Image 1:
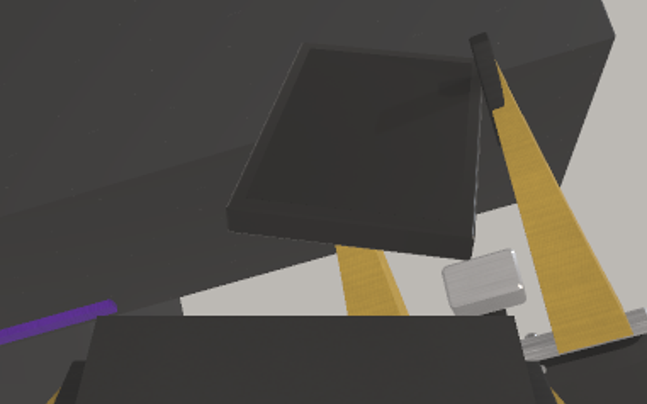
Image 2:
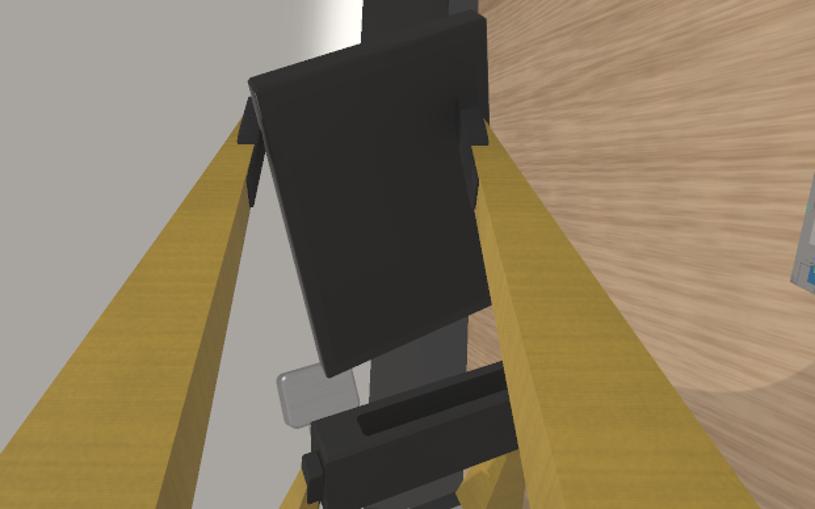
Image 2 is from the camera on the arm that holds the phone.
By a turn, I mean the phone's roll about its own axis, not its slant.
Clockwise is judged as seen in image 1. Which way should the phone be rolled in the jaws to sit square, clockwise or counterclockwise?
Counterclockwise

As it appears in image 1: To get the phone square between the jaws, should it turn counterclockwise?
Yes

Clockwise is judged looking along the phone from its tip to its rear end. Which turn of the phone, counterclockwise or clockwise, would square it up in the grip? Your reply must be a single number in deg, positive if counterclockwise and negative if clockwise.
24
